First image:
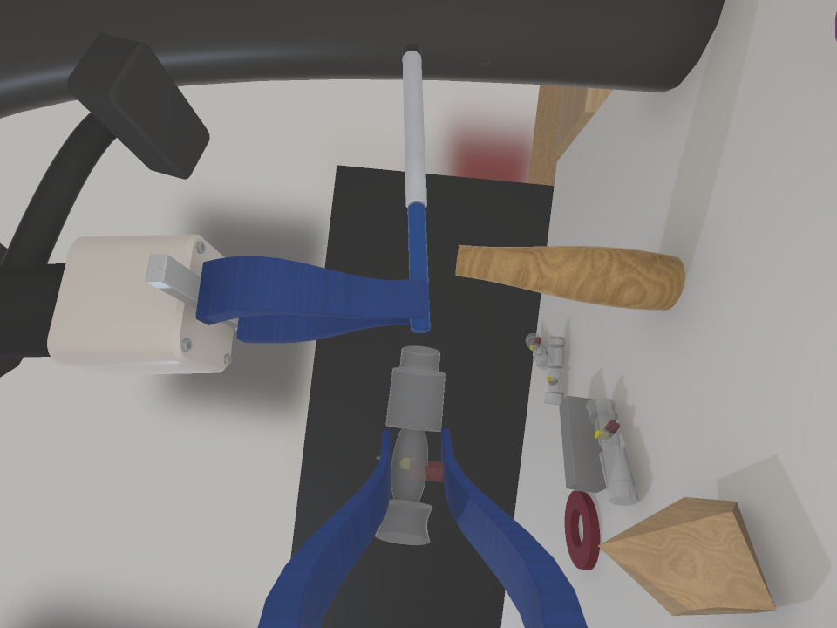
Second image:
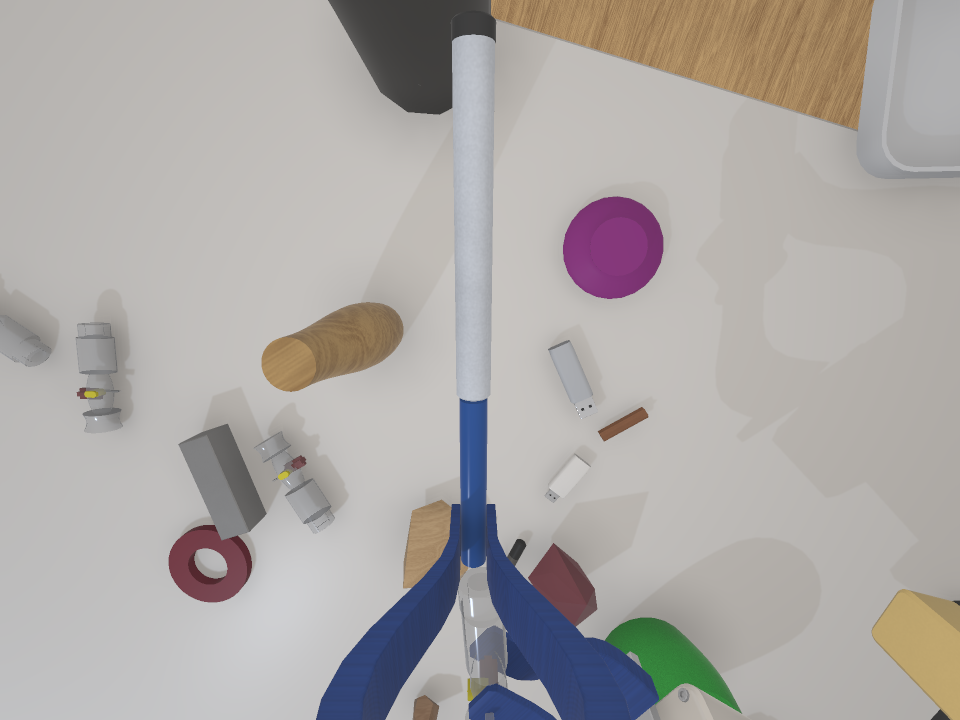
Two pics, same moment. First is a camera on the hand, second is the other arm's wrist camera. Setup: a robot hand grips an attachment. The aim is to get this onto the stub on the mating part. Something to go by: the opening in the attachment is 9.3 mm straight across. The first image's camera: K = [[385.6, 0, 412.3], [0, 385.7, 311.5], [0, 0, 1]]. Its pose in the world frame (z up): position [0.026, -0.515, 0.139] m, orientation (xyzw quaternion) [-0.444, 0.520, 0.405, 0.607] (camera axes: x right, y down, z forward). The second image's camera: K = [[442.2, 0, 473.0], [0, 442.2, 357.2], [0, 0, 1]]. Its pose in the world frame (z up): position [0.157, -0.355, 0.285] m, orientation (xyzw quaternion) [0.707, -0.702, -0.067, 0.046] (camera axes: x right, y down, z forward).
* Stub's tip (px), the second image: (473, 560)
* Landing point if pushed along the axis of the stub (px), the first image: (420, 330)
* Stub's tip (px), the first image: (420, 331)
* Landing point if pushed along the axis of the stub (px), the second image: (480, 560)
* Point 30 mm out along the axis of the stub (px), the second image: (473, 626)
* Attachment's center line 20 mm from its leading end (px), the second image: (484, 630)
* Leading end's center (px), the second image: (480, 581)
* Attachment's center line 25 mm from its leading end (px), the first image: (414, 411)
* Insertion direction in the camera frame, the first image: [-0.03, -0.96, 0.28]
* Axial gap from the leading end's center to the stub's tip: 8.9 mm
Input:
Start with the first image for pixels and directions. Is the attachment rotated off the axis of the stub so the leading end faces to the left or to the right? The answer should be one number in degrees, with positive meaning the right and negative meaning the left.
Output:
7
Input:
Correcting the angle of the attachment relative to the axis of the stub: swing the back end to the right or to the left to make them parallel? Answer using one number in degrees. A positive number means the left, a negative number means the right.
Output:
-7
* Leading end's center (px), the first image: (420, 350)
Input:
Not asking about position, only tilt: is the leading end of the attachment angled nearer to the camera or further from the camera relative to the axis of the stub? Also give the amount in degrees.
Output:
4° further
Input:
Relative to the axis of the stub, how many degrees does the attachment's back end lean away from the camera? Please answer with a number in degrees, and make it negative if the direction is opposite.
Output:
-4
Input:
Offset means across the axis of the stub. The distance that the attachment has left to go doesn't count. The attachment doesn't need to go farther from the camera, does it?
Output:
Yes, it does.
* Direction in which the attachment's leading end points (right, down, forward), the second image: [-0.07, -0.98, -0.19]
